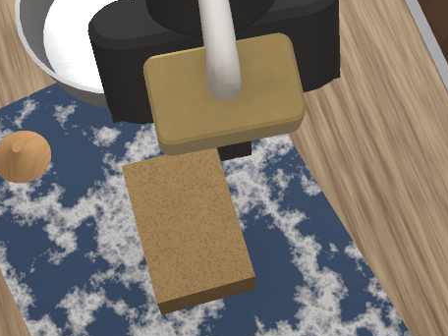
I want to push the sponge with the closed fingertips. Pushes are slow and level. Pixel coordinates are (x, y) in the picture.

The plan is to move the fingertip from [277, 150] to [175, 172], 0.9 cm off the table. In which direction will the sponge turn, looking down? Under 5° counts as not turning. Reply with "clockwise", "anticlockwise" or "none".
anticlockwise
